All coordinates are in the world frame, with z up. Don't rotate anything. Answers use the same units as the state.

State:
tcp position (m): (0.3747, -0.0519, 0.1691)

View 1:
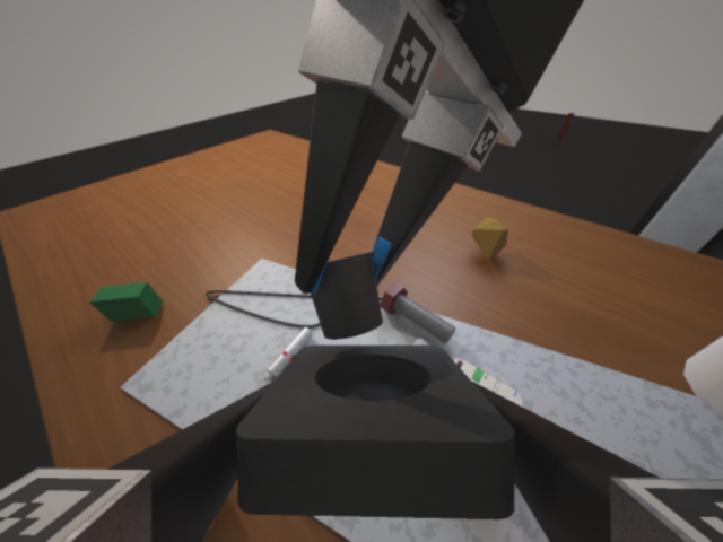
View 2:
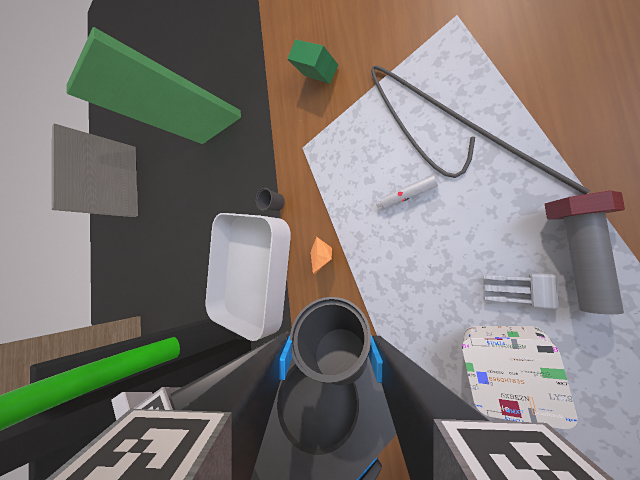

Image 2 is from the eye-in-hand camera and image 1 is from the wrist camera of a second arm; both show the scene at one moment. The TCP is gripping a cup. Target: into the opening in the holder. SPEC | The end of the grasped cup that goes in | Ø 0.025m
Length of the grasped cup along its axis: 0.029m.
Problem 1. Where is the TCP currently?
(0.3747, -0.0519, 0.1691)
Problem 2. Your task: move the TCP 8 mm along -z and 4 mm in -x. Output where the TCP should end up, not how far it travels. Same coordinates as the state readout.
(0.3707, -0.0519, 0.1611)
